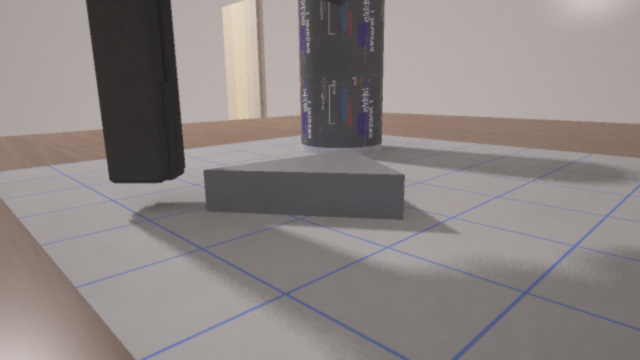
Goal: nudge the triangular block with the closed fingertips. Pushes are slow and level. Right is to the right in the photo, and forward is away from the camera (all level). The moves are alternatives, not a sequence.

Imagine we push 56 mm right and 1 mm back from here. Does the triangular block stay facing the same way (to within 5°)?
No.

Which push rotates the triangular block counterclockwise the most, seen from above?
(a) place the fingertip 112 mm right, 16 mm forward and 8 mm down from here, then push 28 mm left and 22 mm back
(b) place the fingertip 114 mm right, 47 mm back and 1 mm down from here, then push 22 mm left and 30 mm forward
(b)

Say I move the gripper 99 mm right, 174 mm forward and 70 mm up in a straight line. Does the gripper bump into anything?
Yes.

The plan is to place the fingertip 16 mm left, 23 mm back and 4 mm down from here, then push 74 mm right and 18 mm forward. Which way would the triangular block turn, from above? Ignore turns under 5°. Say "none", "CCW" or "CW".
none

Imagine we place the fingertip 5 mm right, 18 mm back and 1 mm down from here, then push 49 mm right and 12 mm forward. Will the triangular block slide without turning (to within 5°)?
Yes.

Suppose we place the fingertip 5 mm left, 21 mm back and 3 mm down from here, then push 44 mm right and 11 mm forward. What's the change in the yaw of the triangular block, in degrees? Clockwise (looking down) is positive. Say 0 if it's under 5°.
0

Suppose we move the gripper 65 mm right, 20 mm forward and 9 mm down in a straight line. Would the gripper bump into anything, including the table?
Yes

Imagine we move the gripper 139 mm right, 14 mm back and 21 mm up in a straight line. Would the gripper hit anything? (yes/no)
yes
